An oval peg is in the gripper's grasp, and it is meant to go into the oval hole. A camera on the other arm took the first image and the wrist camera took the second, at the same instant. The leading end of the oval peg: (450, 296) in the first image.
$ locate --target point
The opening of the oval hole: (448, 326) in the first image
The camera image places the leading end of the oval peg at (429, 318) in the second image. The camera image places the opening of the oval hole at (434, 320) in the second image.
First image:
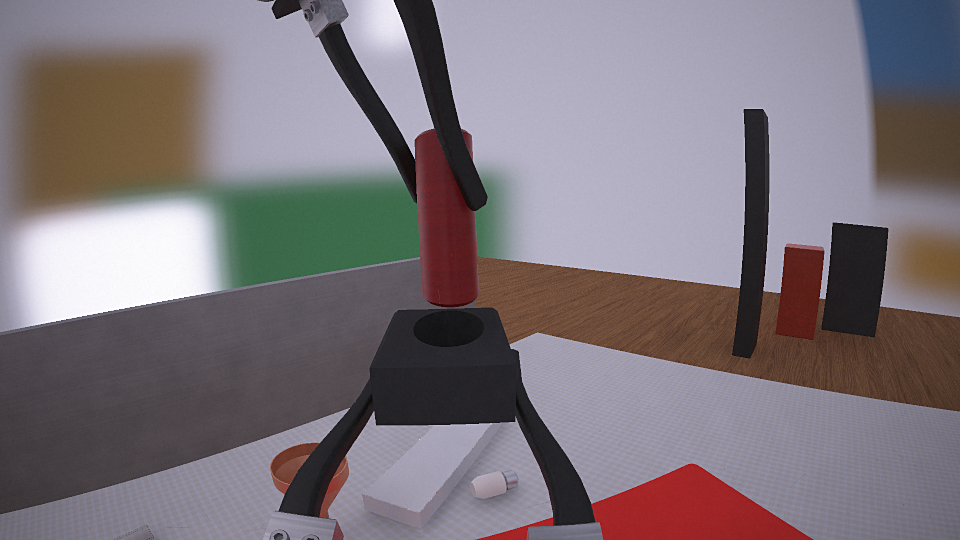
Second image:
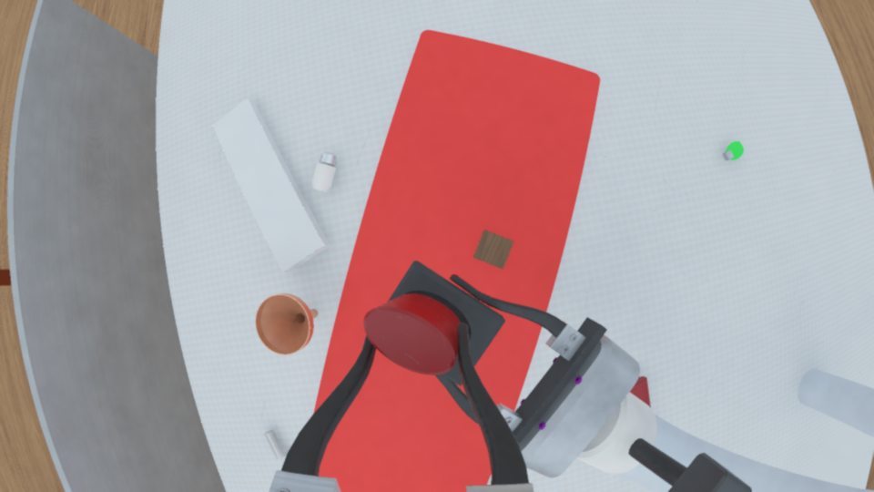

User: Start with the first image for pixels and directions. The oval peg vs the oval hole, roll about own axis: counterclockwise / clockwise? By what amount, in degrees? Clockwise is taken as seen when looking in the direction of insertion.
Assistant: 4° counterclockwise

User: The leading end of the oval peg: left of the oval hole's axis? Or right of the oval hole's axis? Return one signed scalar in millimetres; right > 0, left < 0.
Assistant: 1.0

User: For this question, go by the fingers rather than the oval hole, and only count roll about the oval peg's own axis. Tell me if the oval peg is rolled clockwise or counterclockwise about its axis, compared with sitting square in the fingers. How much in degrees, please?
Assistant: 28° clockwise

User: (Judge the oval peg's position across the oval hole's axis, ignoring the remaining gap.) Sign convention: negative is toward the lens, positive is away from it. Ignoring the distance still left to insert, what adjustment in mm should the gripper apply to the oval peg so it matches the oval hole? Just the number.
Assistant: -2.8

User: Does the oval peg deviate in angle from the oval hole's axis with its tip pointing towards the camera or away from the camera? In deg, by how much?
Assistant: 3° towards

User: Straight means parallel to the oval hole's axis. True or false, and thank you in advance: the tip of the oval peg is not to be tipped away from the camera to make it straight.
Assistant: False

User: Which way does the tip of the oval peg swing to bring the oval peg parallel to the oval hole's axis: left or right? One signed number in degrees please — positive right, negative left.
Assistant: -1

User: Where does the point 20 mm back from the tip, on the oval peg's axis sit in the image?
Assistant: (447, 237)

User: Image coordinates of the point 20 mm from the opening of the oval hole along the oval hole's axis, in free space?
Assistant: (446, 268)

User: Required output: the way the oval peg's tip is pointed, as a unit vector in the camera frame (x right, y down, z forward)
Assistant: [0.04, 0.99, 0.14]

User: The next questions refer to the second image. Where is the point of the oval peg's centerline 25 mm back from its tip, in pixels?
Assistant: (420, 327)

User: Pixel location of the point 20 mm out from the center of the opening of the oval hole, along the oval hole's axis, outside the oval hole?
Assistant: (431, 327)

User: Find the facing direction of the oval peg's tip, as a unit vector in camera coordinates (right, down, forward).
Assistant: [0.11, 0.03, 0.99]

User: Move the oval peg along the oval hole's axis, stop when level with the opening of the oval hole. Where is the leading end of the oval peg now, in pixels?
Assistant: (430, 315)

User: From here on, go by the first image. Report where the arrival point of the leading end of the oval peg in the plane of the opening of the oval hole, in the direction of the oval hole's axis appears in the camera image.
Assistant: (451, 323)
